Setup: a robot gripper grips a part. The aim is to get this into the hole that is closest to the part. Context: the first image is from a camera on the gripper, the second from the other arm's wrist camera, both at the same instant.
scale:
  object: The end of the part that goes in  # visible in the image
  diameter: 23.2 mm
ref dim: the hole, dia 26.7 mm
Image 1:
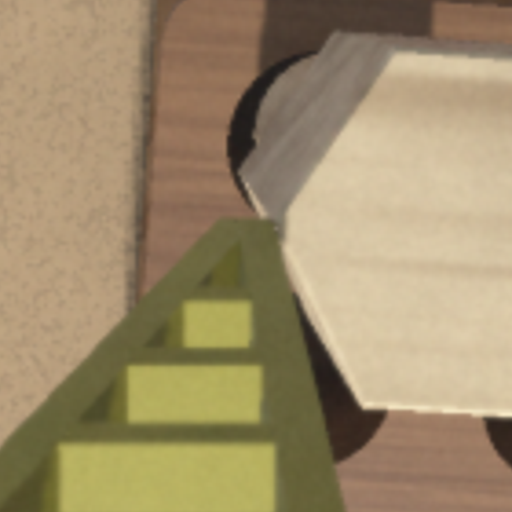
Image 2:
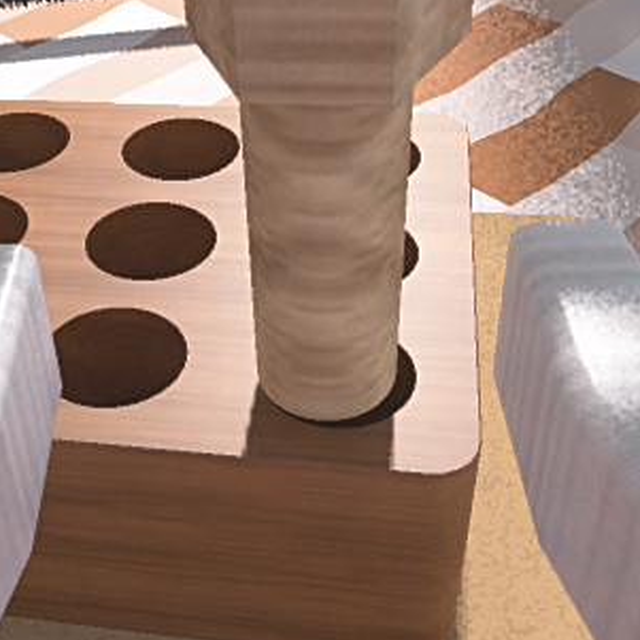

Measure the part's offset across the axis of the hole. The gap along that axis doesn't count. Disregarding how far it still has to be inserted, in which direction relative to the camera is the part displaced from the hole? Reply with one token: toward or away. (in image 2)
toward
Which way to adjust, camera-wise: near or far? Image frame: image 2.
Far.
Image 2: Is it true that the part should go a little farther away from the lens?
Yes
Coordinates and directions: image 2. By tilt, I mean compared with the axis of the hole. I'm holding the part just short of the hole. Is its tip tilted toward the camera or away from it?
Away from the camera.
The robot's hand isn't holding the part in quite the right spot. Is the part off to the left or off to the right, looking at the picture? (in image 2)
It's off to the left.
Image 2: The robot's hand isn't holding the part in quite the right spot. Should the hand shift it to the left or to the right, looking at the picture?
It should shift it to the right.
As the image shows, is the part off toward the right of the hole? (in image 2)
No
